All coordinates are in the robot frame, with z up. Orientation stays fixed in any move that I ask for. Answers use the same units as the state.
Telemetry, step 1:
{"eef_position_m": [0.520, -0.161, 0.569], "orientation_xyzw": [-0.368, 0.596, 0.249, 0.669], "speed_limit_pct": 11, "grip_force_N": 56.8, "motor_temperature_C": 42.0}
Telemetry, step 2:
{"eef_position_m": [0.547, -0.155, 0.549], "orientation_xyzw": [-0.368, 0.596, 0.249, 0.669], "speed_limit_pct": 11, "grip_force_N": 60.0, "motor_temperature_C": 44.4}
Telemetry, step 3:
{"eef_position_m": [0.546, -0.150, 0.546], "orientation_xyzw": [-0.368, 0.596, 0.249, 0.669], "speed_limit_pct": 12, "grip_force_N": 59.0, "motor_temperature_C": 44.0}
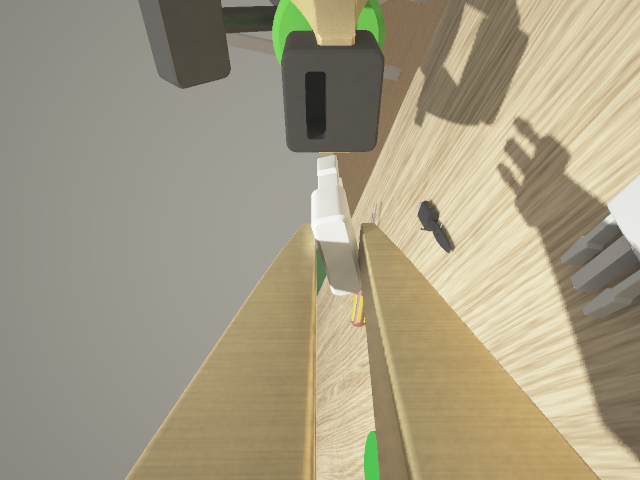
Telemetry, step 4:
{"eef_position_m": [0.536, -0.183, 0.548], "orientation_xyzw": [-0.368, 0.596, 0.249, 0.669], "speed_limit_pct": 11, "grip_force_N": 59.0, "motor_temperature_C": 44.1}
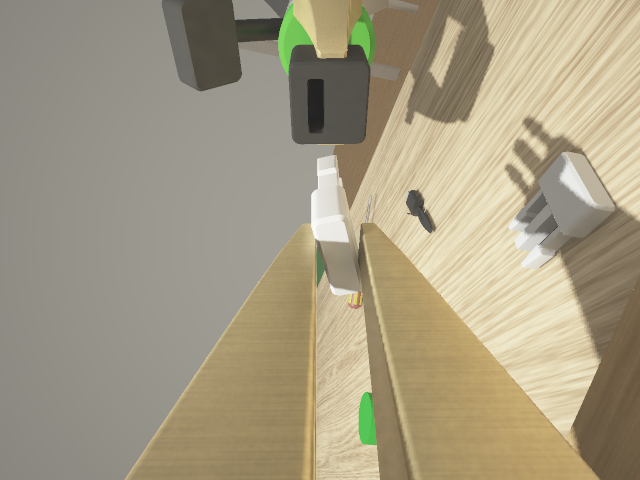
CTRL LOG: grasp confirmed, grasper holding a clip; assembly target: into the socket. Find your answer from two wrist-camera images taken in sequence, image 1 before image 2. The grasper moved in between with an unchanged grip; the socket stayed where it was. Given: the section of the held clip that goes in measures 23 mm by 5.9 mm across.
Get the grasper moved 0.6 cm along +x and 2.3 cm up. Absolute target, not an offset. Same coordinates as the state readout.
[0.542, -0.183, 0.571]

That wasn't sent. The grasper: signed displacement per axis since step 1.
[0.016, -0.022, -0.021]
